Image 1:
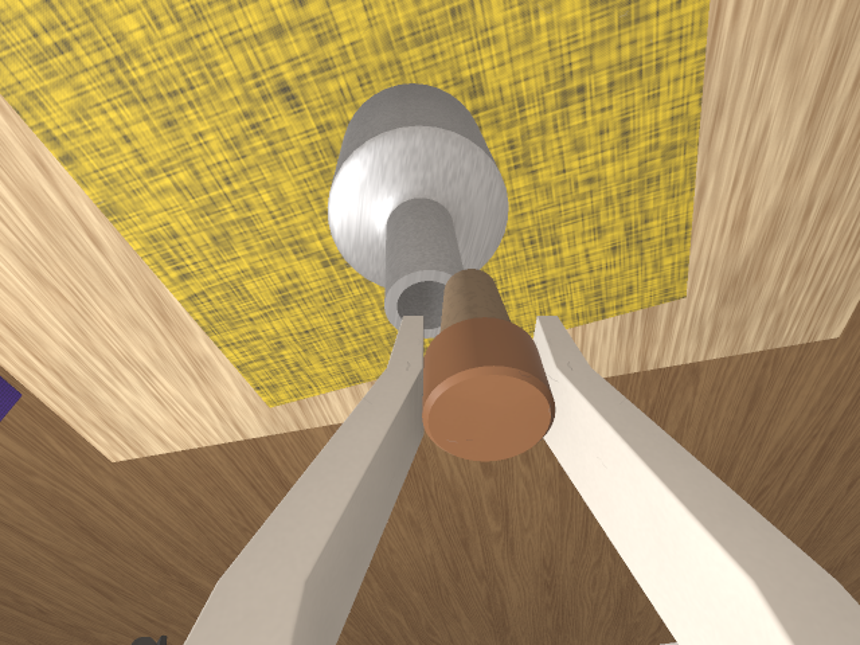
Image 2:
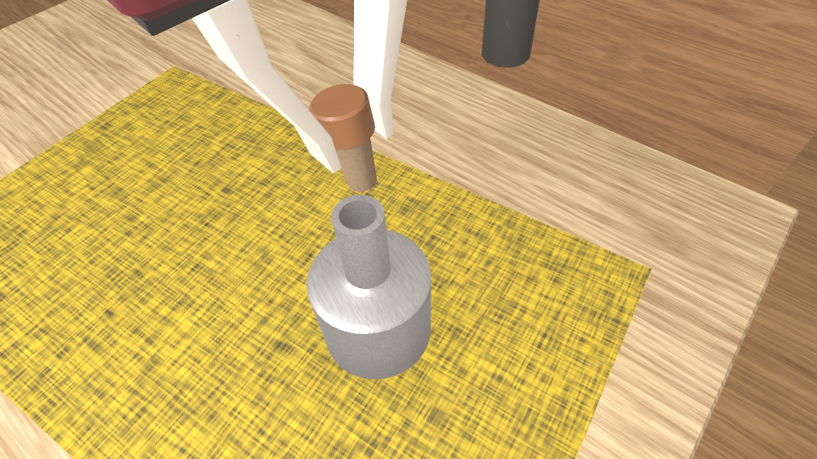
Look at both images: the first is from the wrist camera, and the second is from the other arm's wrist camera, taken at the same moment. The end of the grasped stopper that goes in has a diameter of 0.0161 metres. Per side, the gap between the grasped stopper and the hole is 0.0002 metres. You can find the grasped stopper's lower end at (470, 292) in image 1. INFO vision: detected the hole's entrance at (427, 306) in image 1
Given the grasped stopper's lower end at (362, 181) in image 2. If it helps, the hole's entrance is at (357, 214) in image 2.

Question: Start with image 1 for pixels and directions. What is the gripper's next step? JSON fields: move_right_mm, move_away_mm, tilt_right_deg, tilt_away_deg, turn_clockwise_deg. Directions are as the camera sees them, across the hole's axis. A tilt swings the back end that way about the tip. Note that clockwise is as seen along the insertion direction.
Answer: {"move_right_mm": -11.4, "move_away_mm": 7.4, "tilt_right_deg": 3, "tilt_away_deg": 6, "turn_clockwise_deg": 0}
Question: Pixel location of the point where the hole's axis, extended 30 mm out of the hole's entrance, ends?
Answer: (435, 389)
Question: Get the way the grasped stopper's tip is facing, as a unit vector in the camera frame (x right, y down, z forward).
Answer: [0.00, -0.56, 0.83]
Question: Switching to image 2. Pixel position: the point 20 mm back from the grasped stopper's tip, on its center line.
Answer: (352, 146)
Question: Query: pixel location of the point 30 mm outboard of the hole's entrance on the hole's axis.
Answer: (349, 165)
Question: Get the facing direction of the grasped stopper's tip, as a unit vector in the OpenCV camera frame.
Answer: [0.14, 0.64, 0.76]
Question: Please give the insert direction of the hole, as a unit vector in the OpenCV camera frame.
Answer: [0.03, 0.62, 0.79]
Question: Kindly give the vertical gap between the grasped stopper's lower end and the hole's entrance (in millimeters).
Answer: 6.6
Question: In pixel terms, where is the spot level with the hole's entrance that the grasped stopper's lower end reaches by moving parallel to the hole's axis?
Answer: (364, 191)
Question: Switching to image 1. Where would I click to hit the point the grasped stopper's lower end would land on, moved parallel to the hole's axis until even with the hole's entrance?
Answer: (466, 277)
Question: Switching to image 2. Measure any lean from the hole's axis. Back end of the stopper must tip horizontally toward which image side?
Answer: Right
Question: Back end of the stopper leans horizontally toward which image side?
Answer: Left
